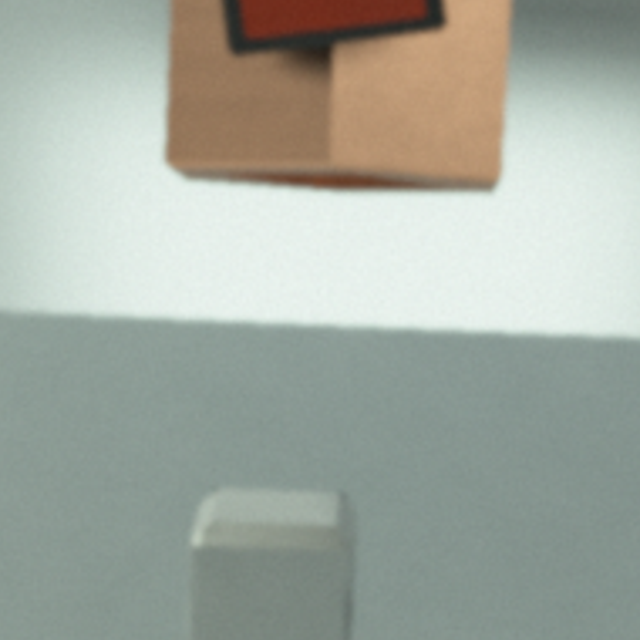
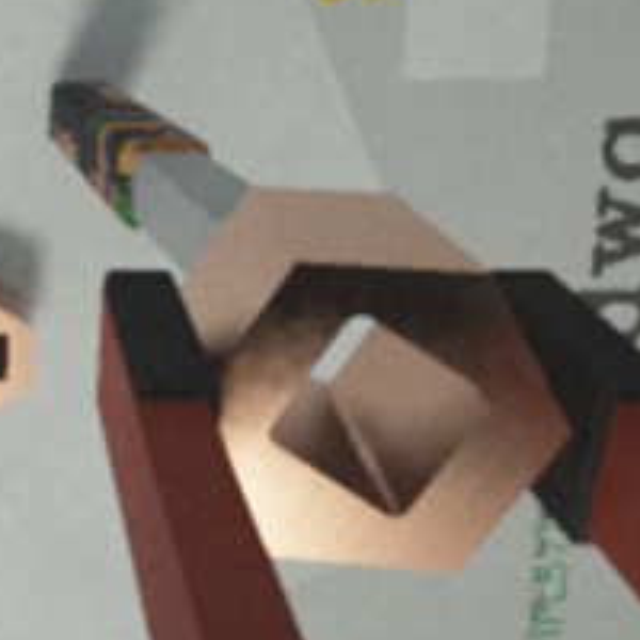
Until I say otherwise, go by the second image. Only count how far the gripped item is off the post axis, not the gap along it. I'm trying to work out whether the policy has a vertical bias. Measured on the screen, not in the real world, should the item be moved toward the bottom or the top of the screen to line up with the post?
Bottom

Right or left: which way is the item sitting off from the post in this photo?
left

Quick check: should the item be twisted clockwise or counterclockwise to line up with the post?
counterclockwise

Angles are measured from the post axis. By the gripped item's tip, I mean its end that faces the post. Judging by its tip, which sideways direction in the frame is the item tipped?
Right

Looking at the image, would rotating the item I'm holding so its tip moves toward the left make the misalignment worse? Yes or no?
No
